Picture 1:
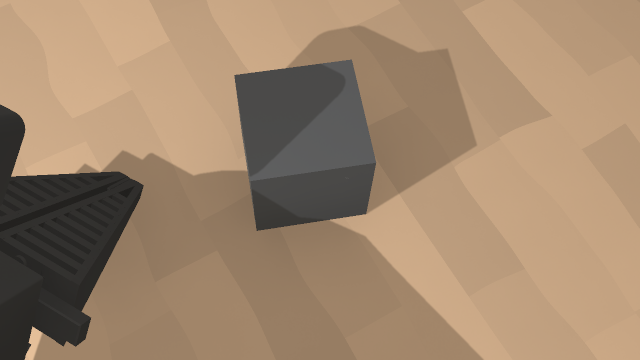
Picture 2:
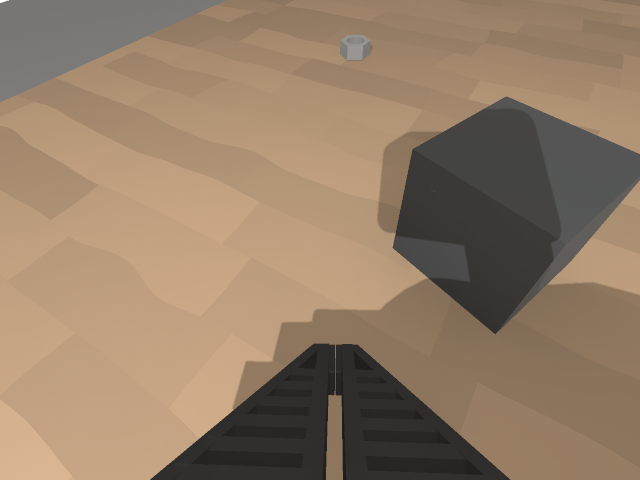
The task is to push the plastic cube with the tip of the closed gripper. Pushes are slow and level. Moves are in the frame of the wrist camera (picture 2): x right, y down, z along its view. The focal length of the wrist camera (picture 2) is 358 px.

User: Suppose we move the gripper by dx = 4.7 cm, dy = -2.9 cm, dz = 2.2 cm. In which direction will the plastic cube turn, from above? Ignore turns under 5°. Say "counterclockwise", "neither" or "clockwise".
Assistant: neither
